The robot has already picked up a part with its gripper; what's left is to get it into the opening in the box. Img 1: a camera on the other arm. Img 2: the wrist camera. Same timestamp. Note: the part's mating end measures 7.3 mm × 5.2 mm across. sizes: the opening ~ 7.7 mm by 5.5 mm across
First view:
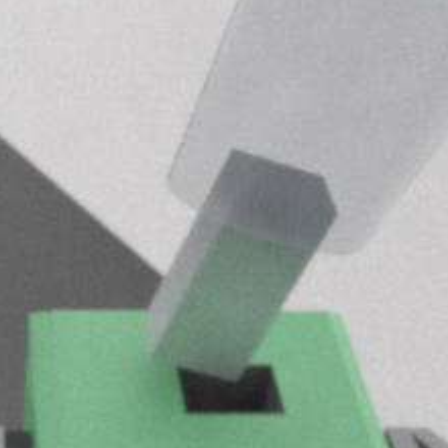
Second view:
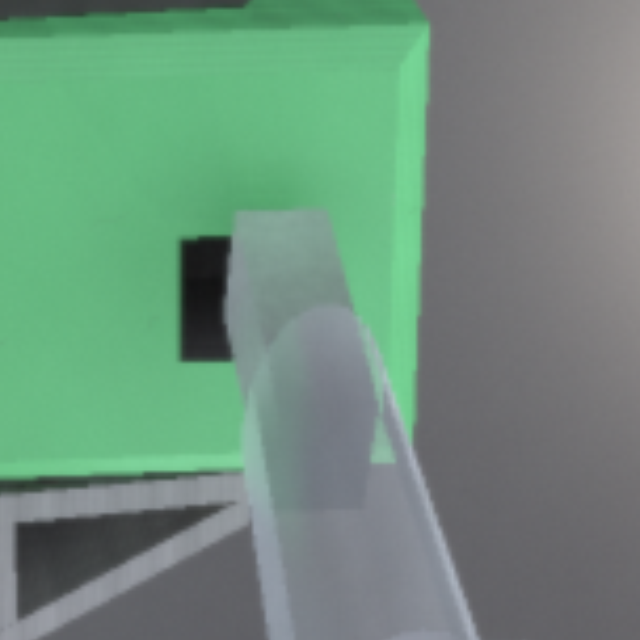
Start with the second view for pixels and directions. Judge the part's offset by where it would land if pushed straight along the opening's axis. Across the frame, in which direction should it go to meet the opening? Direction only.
left
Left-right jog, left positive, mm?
3.2 mm
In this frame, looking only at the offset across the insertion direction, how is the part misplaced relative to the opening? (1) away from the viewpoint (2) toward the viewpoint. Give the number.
2
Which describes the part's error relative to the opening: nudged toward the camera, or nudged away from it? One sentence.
It's nudged toward the camera.
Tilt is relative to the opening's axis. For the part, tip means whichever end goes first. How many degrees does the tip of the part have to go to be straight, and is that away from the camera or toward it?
18°, away from the camera
